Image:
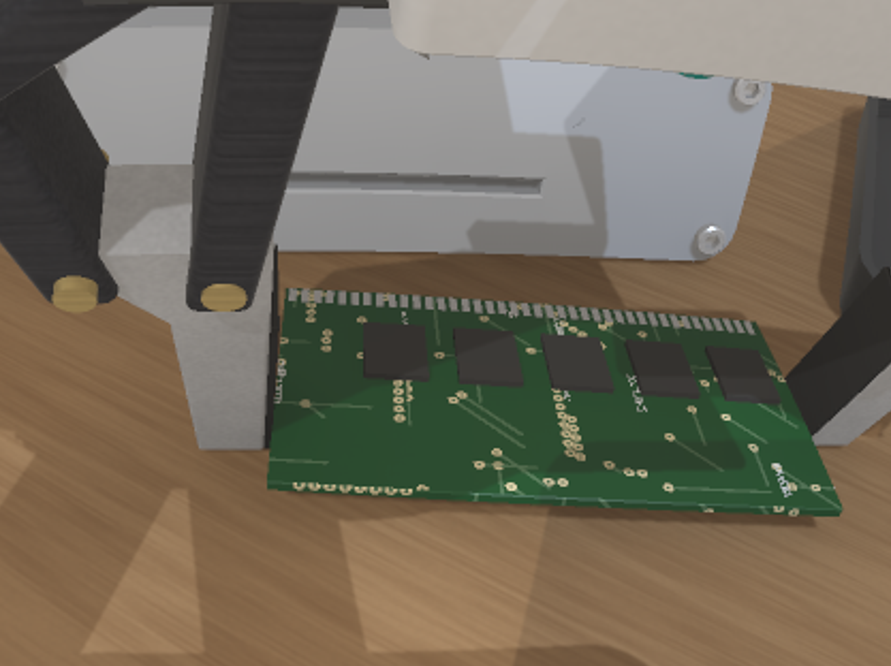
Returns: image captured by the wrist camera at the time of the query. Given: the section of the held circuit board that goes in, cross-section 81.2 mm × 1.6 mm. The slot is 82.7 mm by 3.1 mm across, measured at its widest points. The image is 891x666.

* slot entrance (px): (311, 182)
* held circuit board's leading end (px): (531, 306)
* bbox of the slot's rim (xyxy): [75, 176, 540, 196]
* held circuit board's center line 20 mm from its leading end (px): (549, 382)
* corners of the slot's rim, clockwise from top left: (75, 176), (540, 181), (537, 196), (77, 191)
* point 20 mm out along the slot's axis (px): (318, 241)
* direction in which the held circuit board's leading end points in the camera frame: [0.09, -0.65, 0.76]
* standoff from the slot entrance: 22.8 mm
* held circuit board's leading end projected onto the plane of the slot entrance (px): (503, 235)

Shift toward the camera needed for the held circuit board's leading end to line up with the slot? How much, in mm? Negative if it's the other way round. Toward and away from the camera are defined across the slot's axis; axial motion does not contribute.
21.0

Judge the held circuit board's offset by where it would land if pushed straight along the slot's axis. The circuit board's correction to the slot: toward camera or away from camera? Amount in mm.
Toward camera, 21.0 mm.

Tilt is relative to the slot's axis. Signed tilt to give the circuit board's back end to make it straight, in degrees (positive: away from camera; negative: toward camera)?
+2°

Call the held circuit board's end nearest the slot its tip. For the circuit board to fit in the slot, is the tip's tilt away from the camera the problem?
Yes

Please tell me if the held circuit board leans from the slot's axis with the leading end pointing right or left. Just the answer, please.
right

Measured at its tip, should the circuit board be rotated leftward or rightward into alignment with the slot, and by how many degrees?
Leftward, 5°
